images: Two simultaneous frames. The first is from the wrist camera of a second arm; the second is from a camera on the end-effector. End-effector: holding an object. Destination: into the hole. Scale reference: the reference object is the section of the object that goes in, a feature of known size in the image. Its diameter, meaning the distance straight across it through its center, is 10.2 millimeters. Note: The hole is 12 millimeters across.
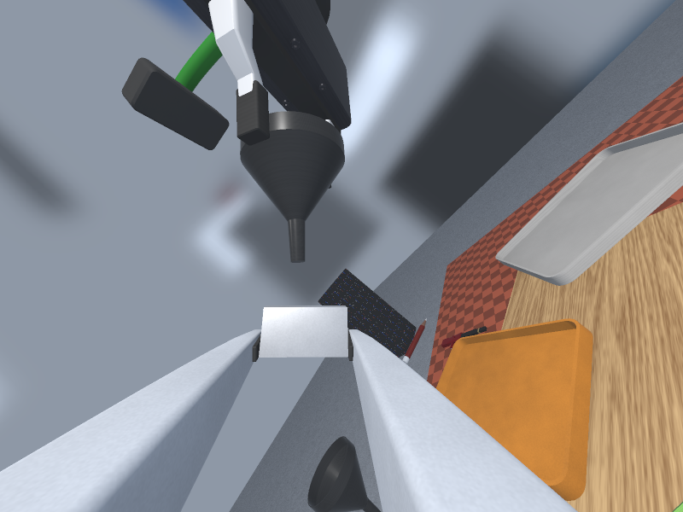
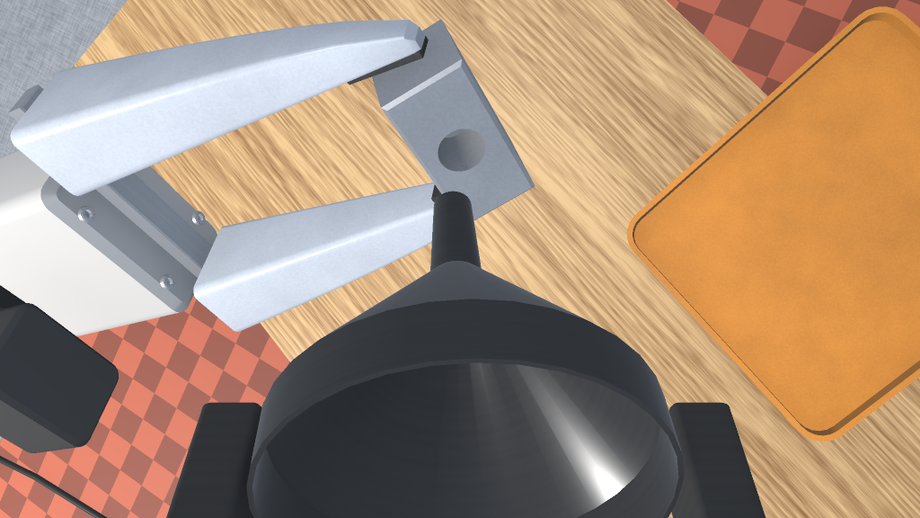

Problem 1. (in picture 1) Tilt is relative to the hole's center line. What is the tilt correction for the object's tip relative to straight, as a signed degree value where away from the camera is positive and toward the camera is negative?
-9°
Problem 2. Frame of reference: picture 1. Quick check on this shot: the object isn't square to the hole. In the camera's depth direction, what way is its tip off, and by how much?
Away from the camera, 9°
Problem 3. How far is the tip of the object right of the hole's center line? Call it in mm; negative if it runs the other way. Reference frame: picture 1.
-5.7
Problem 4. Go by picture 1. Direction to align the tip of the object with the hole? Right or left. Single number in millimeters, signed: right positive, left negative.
5.7
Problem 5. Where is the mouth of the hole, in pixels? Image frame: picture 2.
(461, 150)
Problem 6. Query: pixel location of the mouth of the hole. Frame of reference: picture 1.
(306, 307)
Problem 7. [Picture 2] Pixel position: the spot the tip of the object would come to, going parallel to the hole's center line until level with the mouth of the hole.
(431, 147)
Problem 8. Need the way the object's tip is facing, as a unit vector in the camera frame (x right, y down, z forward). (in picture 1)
[0.06, 0.98, -0.19]
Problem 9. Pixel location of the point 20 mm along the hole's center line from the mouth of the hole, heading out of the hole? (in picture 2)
(481, 196)
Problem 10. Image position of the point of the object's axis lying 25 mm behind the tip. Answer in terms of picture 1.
(296, 219)
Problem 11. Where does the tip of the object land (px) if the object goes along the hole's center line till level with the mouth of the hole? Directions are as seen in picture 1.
(295, 306)
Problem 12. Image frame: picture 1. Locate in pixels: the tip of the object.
(297, 261)
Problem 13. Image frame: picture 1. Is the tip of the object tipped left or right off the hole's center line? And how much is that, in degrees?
Right, 5°
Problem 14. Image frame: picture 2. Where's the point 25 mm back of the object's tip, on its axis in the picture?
(456, 285)
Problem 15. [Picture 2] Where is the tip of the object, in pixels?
(452, 206)
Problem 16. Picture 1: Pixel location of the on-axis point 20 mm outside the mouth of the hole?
(307, 272)
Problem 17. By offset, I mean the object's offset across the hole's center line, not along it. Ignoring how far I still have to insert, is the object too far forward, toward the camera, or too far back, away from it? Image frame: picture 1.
It's too far forward.
